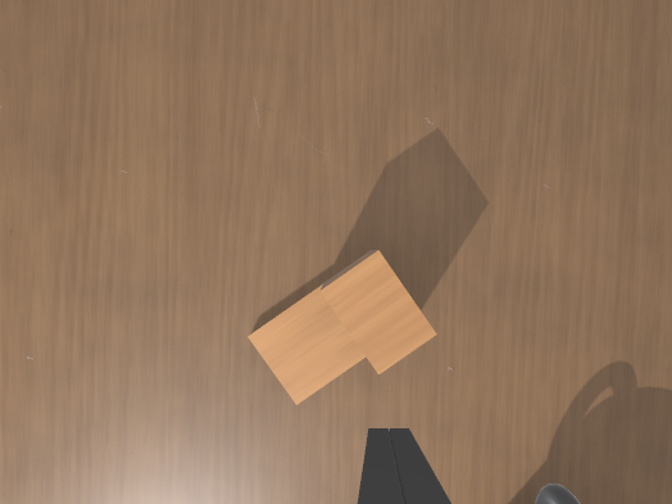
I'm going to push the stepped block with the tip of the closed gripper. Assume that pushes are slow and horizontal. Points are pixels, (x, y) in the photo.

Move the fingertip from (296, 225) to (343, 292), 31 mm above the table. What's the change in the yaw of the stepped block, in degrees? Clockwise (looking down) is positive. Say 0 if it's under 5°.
0
